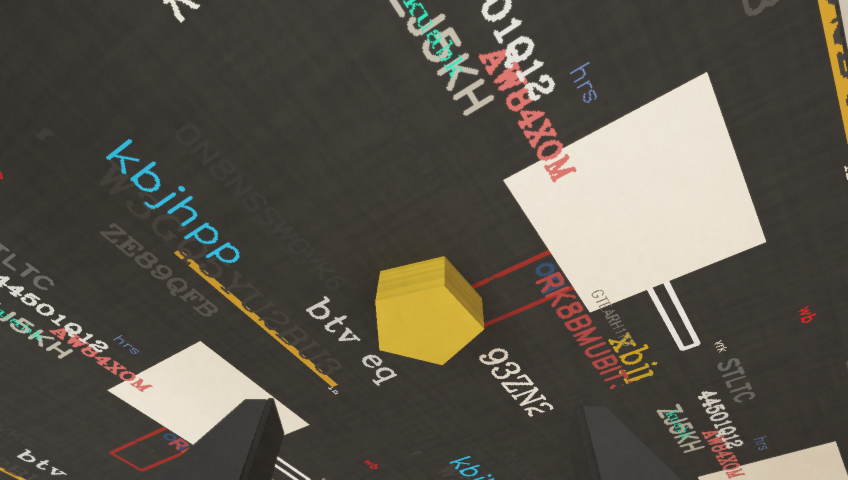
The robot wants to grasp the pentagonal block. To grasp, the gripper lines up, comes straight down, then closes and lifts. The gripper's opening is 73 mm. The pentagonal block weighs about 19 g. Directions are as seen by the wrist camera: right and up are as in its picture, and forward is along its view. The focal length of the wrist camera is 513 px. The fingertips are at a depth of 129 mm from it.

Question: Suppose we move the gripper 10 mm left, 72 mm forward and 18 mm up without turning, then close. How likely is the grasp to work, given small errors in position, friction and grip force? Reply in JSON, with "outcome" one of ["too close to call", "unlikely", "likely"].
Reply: {"outcome": "likely"}
